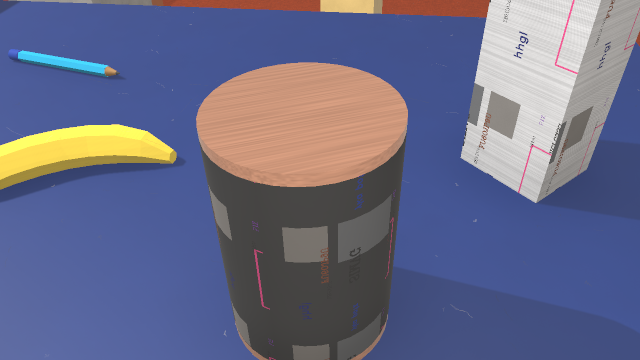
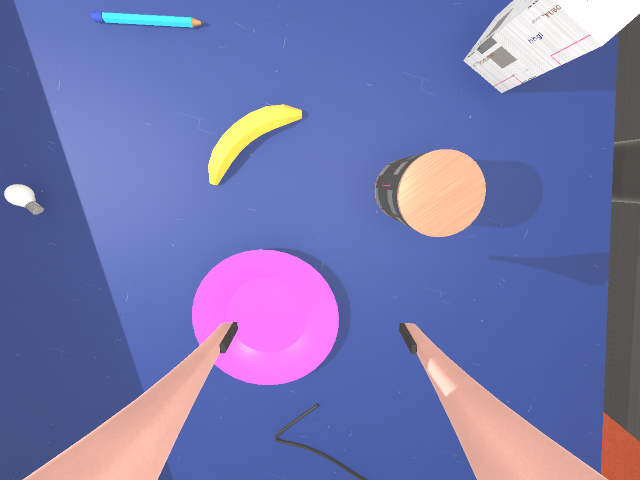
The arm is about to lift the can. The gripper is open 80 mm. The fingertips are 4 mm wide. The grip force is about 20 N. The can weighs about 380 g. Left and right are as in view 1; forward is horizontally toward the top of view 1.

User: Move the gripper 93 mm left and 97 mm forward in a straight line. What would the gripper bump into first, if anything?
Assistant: Nothing
